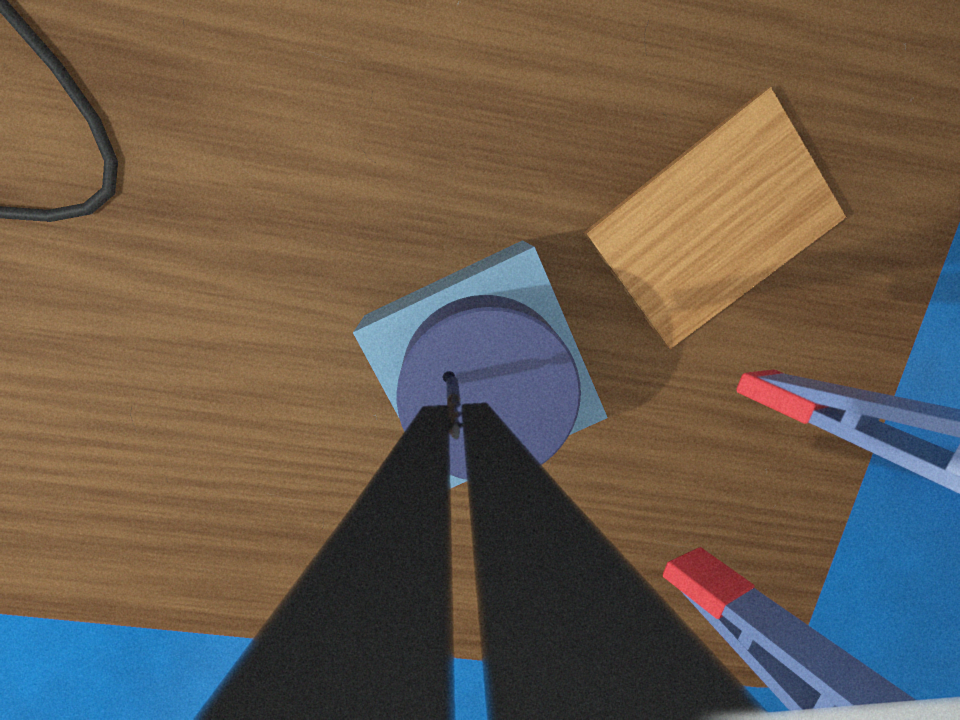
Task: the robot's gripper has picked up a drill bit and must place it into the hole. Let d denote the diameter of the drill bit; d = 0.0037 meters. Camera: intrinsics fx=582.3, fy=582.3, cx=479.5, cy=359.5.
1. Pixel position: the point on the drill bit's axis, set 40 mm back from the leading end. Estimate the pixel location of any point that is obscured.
[455, 419]
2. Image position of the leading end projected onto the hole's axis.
[449, 379]
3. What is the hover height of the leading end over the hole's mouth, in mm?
3 mm
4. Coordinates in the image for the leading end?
[452, 381]
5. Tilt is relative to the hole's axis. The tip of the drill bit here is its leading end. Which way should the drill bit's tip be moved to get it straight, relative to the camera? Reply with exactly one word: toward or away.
toward
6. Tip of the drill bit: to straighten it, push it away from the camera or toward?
Toward
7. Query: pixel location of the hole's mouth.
[449, 377]
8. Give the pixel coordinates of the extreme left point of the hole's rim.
[442, 377]
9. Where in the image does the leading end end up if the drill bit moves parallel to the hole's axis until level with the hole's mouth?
[452, 379]
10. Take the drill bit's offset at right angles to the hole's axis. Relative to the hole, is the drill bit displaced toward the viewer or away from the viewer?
Away from the viewer
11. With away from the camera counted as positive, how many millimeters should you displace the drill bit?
-1 mm
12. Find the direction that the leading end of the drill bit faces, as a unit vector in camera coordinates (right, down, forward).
[-0.06, -0.19, 0.98]
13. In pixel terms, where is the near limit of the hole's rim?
[448, 371]
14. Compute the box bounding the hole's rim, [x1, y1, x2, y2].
[442, 371, 455, 383]
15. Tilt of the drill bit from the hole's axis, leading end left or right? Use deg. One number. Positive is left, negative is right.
0
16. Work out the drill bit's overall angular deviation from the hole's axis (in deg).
5°
